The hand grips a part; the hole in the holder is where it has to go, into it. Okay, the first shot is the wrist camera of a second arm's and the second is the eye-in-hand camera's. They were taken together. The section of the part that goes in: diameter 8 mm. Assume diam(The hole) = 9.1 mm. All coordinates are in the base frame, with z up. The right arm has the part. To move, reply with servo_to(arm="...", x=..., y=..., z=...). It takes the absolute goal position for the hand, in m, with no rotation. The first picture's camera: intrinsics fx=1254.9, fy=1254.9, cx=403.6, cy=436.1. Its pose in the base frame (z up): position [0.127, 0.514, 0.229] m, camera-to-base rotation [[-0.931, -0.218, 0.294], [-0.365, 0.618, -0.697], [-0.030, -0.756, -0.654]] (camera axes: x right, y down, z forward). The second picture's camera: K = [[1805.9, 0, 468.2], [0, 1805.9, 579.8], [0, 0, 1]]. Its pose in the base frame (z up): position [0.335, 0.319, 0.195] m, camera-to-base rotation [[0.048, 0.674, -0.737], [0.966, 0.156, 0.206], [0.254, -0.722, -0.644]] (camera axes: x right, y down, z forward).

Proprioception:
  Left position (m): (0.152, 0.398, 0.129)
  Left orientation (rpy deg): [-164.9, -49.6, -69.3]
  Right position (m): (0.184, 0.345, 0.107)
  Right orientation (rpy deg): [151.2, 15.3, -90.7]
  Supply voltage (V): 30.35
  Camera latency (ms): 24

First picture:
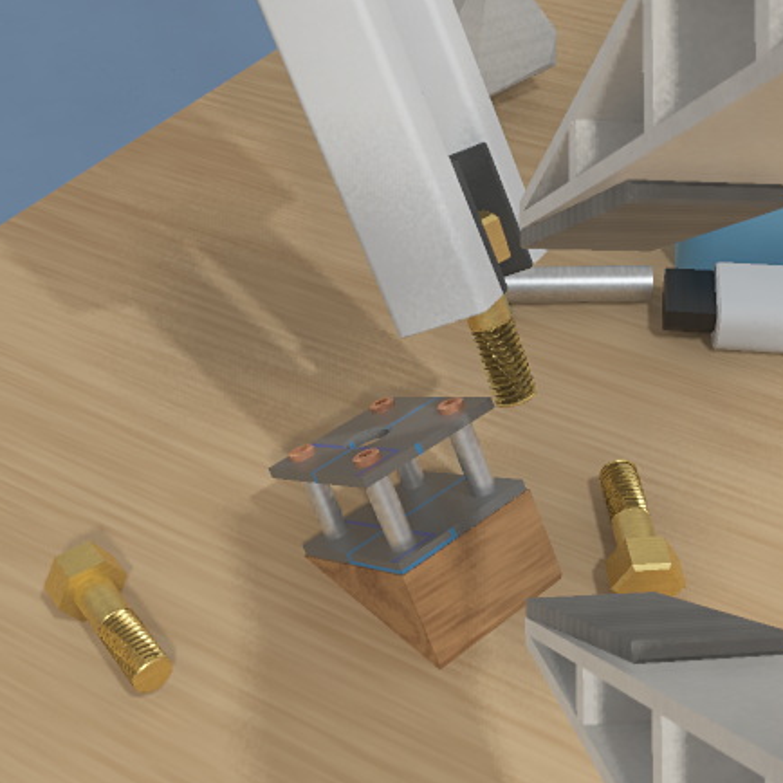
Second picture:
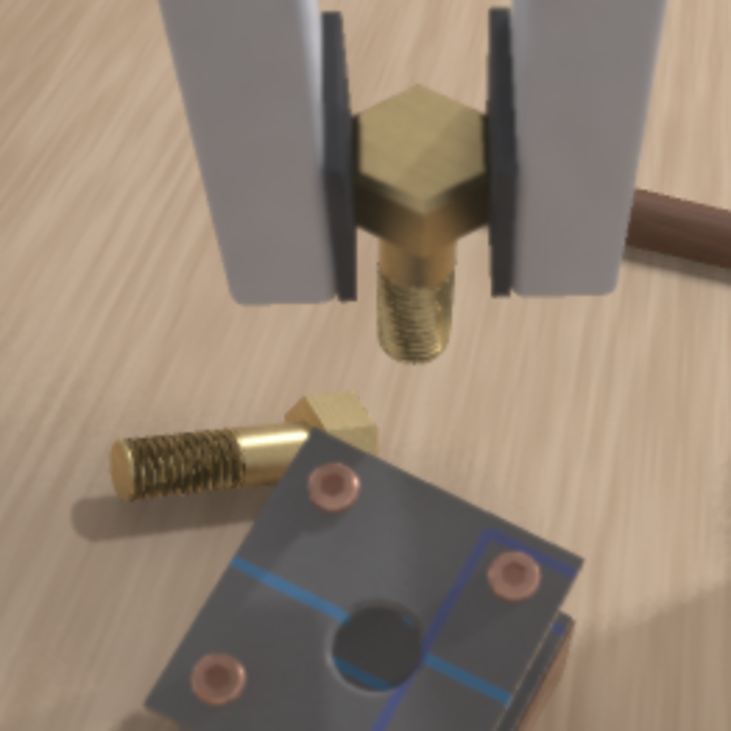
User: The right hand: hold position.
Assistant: servo_to(arm="right", x=0.184, y=0.345, z=0.107)
